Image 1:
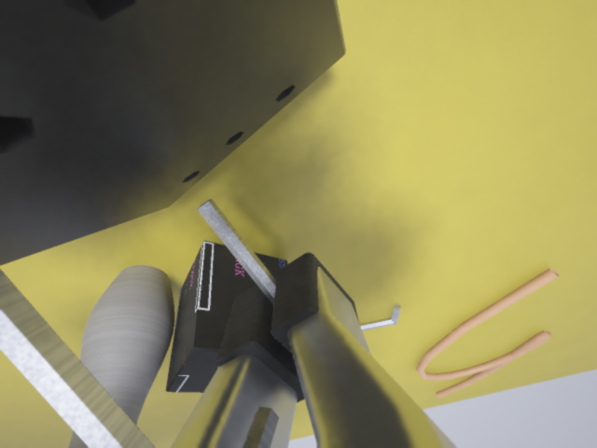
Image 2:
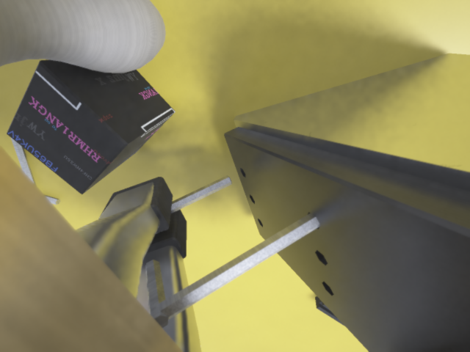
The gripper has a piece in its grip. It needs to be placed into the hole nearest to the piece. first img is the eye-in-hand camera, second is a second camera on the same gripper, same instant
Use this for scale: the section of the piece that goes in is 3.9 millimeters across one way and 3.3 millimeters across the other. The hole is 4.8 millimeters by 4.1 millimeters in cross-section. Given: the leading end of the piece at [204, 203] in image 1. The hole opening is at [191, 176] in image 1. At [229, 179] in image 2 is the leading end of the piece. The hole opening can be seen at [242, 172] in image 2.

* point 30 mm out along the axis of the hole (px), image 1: [273, 286]
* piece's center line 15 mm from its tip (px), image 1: [247, 258]
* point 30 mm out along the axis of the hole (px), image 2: [172, 208]
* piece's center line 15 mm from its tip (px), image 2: [194, 196]
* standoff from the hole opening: 6 mm
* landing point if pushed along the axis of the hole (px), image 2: [244, 172]
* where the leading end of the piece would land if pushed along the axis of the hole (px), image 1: [185, 179]
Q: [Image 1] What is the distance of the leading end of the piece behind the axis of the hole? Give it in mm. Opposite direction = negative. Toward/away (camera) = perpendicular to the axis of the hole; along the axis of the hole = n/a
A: -1
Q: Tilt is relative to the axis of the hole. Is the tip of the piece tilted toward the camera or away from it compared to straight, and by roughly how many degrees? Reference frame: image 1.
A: Toward the camera, 2.6°
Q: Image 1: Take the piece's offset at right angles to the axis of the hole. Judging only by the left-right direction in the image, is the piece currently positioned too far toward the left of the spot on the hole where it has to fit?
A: Yes
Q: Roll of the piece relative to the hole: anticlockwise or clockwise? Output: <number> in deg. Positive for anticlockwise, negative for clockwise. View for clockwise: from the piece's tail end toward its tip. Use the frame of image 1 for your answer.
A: -3.4
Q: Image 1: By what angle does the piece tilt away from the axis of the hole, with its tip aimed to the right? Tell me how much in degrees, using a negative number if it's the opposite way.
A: -1.4
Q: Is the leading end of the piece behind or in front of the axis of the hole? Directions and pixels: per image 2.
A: in front
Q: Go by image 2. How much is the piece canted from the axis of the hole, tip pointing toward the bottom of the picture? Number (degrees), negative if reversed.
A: 1.4
